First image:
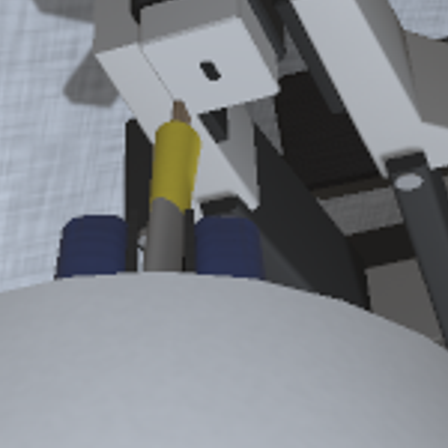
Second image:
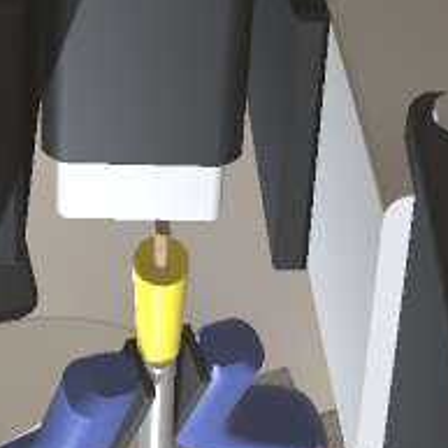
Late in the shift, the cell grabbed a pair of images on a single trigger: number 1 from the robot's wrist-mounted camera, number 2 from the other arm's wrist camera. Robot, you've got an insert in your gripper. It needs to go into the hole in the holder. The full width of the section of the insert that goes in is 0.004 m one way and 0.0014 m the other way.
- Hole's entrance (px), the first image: (210,70)
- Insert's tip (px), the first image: (182,110)
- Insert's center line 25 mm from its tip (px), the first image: (163,258)
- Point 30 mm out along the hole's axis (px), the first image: (215,261)
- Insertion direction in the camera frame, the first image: [0.00, -0.70, 0.72]
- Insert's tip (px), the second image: (162,221)
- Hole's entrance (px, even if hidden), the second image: (138,167)
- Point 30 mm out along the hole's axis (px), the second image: (128,409)
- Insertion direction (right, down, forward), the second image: [0.04, -0.90, -0.44]
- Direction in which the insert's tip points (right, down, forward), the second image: [0.01, -0.80, -0.59]
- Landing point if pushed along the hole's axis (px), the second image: (166,147)
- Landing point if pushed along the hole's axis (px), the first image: (182,59)
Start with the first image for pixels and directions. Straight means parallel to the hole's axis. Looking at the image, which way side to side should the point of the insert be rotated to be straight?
Left
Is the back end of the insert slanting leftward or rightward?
It slants leftward.
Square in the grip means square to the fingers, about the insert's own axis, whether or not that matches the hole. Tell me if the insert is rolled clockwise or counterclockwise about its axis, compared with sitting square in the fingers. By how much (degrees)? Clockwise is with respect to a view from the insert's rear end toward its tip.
Counterclockwise, 22°
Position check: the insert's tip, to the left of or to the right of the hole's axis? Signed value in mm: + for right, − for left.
-3.9
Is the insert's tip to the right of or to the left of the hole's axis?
Left
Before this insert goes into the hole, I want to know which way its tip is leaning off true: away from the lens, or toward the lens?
Away from the lens
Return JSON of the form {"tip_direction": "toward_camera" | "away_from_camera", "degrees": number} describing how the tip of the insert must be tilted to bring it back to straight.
{"tip_direction": "toward_camera", "degrees": 9}
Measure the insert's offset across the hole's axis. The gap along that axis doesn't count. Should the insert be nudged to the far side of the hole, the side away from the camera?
Yes
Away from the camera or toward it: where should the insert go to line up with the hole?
Away from it
